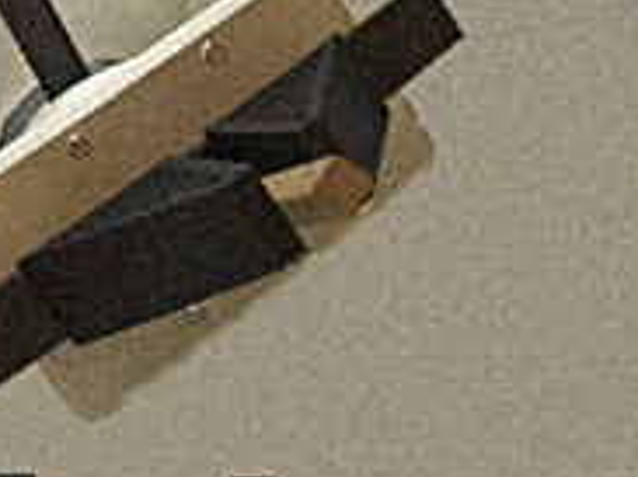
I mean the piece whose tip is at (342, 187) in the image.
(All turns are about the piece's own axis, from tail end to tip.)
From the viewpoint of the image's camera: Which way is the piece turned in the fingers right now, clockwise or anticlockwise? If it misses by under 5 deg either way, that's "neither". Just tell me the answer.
Anticlockwise
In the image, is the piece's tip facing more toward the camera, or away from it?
Toward
